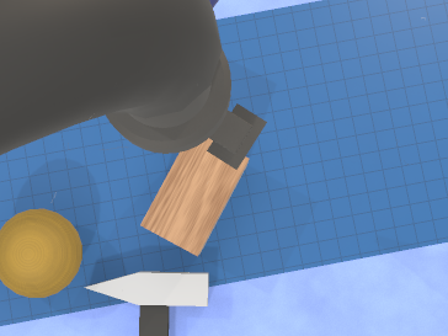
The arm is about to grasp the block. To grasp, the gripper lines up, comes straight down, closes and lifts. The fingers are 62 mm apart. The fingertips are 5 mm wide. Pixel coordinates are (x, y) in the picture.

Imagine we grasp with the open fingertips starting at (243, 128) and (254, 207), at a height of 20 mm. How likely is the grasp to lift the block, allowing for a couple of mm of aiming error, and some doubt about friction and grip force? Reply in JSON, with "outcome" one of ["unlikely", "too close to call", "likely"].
{"outcome": "unlikely"}
